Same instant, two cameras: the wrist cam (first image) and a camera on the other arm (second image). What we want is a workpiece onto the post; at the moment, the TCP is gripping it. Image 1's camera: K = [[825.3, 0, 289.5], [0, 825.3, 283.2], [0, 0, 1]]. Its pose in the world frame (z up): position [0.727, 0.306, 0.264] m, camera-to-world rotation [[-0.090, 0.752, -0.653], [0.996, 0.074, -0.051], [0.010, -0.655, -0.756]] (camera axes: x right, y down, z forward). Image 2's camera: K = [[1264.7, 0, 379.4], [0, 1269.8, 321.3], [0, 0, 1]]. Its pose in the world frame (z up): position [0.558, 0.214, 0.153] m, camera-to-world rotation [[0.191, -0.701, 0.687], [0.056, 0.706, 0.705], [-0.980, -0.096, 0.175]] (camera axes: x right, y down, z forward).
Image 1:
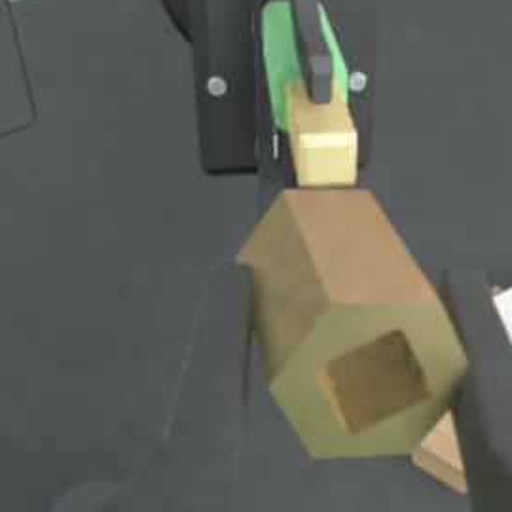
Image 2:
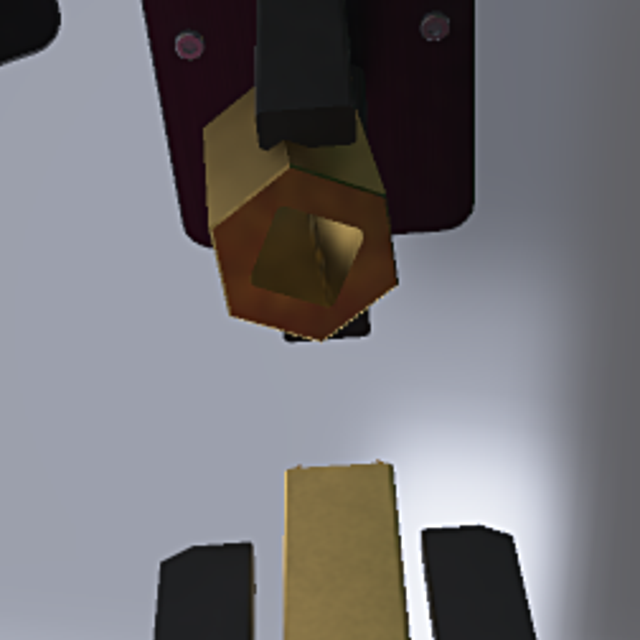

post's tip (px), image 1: (328, 164)
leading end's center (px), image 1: (318, 255)
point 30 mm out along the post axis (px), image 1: (354, 263)
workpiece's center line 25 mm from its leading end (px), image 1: (365, 363)
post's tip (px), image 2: (340, 494)
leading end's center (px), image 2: (306, 257)
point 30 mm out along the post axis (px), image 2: (331, 303)
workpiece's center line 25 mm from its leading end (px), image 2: (288, 166)
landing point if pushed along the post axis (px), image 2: (310, 452)
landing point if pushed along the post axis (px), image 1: (297, 152)

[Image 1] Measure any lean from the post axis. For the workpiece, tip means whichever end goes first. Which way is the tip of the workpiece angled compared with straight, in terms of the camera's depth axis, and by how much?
Away from the camera, 3.7°

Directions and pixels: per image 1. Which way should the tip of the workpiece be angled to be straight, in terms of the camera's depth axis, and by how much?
Toward the camera, 3.7°

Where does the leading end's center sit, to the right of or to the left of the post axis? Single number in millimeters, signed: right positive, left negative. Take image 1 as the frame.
-4.4

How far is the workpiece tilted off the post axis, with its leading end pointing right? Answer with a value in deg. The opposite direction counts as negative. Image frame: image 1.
-6.1

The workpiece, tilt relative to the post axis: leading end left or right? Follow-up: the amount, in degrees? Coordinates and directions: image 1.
left, 6.1°

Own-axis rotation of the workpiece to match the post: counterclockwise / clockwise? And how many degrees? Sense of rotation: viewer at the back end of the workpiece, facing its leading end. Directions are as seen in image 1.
clockwise, 24.6°

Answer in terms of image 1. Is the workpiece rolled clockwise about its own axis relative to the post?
no

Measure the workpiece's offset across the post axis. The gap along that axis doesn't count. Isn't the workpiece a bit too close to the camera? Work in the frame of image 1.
Yes

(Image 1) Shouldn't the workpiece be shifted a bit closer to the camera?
No
